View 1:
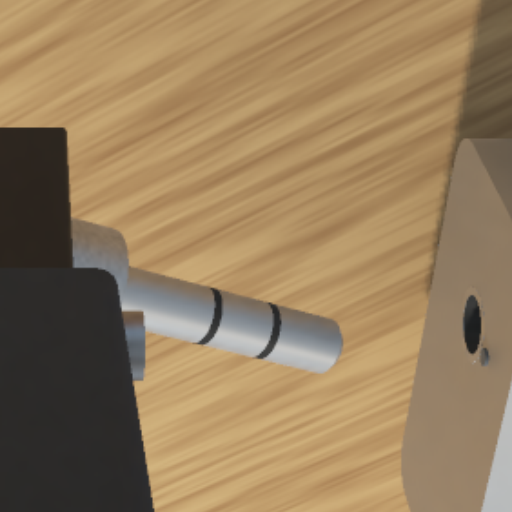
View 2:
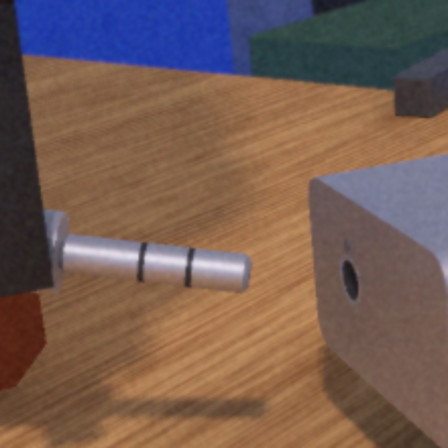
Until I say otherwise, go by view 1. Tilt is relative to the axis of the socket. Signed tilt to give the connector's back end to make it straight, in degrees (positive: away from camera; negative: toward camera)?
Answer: +23°
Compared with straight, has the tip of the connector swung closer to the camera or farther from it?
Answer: farther
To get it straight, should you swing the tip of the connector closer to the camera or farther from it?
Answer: closer
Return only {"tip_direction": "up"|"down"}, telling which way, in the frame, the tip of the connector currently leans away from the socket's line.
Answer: {"tip_direction": "down"}
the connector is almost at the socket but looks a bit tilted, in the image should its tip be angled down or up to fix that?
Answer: its tip should be angled up.
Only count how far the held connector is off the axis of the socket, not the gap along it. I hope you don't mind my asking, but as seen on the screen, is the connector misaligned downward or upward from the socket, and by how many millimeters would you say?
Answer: Downward, 2.7 mm
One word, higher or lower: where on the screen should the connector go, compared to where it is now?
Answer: higher
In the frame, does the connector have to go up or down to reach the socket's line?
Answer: It has to go up in the frame.
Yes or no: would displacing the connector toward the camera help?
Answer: No
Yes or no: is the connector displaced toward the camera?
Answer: Yes
